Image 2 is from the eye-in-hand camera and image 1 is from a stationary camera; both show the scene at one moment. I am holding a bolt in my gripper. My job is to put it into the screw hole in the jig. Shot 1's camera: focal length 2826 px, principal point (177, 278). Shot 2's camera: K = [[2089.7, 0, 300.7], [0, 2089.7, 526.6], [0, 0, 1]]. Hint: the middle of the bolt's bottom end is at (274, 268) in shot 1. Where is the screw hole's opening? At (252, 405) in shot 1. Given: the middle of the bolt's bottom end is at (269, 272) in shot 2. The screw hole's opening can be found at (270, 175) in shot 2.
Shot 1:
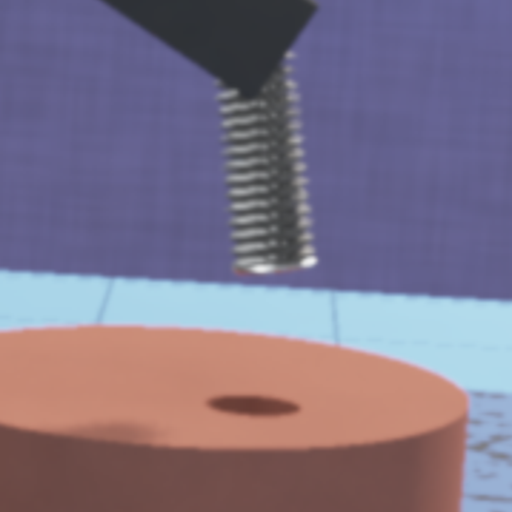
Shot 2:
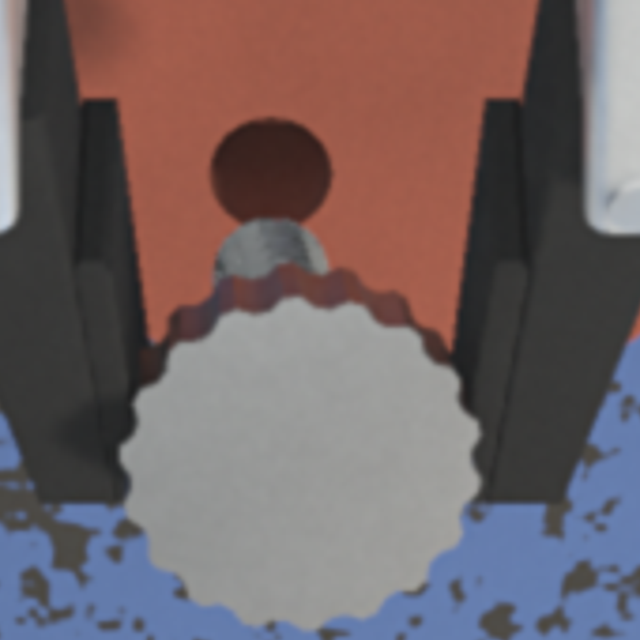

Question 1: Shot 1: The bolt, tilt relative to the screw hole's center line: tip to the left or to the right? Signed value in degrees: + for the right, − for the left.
9
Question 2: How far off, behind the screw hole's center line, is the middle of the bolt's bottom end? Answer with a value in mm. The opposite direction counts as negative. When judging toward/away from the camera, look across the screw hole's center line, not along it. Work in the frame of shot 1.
0
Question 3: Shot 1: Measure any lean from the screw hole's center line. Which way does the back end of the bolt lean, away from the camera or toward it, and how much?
Away from the camera, 3 degrees.
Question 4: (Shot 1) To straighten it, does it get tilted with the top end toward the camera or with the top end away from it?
Top toward
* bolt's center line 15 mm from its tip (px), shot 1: (261, 138)
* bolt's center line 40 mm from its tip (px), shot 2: (299, 458)
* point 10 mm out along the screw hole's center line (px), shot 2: (270, 223)
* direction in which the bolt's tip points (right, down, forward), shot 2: [-0.06, -0.42, 0.90]
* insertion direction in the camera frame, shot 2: [-0.01, -0.56, 0.83]
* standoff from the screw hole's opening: 16 mm
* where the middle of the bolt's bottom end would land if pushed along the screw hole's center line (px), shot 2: (270, 189)
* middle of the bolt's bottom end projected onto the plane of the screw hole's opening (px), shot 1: (265, 406)
